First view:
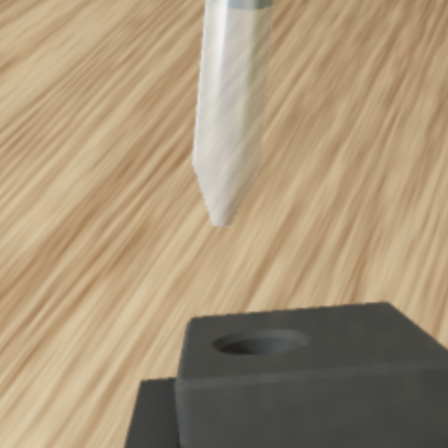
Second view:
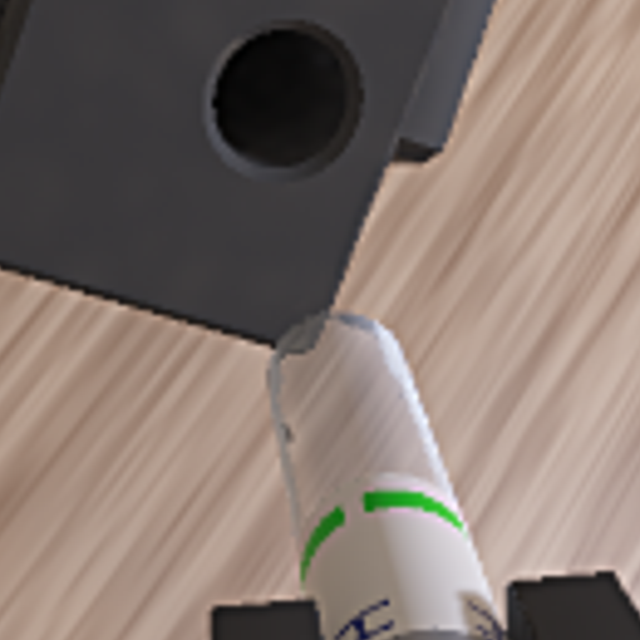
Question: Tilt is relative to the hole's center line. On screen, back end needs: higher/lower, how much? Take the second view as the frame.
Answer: Higher, 3°
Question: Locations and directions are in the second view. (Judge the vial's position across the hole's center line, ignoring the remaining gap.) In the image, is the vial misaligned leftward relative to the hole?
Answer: Yes
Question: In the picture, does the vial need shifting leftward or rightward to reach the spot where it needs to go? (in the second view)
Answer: It needs shifting rightward.
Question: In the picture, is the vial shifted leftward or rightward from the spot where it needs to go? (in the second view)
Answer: It's shifted leftward.
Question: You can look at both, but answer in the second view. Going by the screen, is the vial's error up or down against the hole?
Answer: The error is down on the screen.
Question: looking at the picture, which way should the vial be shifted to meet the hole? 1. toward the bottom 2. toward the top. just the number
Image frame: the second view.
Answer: 2
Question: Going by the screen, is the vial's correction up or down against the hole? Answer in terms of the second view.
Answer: The correction is up on the screen.
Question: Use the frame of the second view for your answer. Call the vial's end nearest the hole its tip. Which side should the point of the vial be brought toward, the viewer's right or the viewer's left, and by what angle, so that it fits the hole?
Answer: The viewer's left, 11°
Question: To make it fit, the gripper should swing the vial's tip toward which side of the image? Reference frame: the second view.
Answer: Left
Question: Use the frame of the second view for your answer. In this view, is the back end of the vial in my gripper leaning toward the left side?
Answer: Yes
